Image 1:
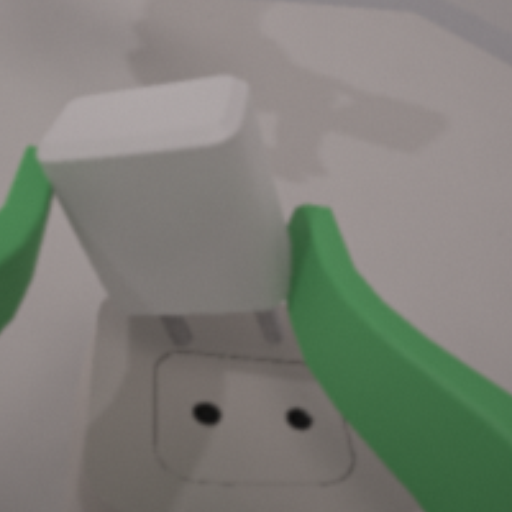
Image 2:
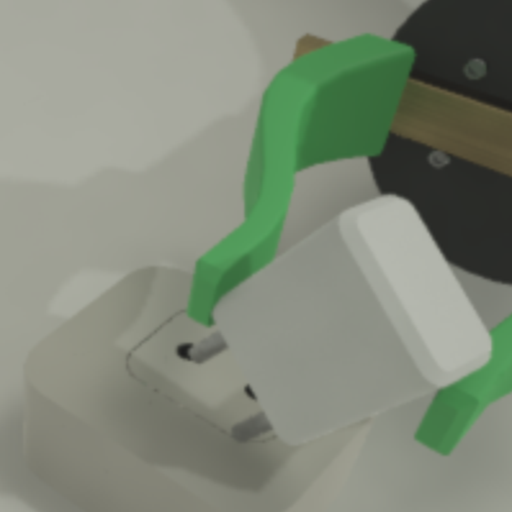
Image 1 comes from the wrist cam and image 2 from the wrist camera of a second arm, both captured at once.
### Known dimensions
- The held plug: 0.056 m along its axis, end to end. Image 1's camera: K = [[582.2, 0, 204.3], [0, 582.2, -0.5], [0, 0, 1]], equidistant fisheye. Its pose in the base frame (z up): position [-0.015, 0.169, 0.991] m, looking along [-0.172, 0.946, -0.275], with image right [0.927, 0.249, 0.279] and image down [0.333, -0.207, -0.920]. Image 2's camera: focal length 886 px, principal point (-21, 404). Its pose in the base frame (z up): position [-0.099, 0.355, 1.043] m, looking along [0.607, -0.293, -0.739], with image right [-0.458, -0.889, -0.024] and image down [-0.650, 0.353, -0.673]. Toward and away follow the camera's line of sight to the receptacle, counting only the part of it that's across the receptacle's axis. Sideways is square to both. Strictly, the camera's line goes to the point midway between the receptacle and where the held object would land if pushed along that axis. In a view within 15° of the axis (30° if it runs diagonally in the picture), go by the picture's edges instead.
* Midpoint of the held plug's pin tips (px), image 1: (228, 339)
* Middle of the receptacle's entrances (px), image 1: (254, 417)
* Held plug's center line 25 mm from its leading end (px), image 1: (194, 256)
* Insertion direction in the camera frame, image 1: [-0.28, 0.92, 0.28]
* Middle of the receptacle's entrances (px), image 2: (222, 370)
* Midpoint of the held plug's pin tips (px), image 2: (217, 394)
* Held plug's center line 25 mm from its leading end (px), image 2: (295, 352)
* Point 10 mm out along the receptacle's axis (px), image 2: (230, 339)
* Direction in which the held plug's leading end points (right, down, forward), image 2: [-0.35, 0.31, 0.88]
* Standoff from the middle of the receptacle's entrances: 7.6 mm
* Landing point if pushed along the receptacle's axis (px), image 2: (211, 417)
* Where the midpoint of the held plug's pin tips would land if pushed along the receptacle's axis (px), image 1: (217, 361)
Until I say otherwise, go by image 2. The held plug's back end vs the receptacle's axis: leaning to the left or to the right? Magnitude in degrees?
28 degrees right
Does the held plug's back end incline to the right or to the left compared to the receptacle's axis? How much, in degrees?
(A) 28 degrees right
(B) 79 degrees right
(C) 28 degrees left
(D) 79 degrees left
A
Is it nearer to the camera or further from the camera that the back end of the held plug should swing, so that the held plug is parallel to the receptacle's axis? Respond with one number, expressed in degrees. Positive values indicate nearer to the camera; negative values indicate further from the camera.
-14
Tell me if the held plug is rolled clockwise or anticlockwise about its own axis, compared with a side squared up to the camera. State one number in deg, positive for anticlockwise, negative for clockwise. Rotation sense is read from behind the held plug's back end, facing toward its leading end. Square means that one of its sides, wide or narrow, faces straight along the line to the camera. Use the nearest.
-2
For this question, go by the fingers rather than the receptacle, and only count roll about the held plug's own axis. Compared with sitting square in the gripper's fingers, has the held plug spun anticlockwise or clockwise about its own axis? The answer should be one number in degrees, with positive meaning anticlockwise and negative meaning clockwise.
-14
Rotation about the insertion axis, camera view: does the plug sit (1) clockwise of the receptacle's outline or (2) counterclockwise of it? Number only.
1
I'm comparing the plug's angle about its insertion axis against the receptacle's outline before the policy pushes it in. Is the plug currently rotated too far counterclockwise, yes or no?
No.
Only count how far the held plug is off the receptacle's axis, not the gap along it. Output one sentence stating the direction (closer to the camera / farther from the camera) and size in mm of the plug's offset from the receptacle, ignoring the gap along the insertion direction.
The plug is 15.4 mm closer to the camera.
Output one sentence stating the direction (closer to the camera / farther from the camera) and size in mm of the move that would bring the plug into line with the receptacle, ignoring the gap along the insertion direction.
Move it 15.4 mm farther from the camera.
